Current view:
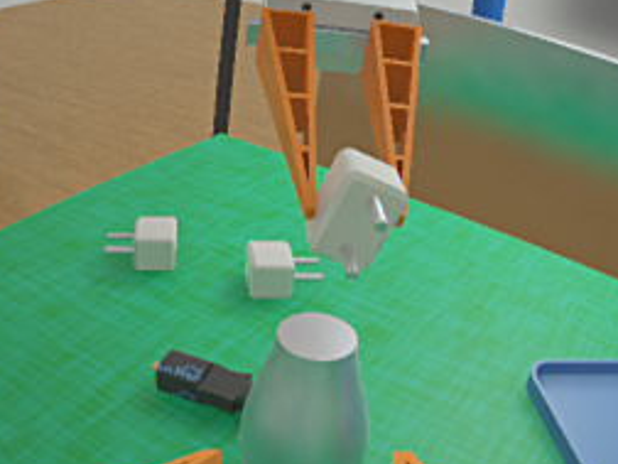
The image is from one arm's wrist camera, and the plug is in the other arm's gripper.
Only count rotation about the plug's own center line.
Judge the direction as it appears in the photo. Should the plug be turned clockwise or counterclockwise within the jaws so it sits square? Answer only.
Counterclockwise

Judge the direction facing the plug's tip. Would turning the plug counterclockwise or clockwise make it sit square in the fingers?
Counterclockwise

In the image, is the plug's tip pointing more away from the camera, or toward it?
Toward
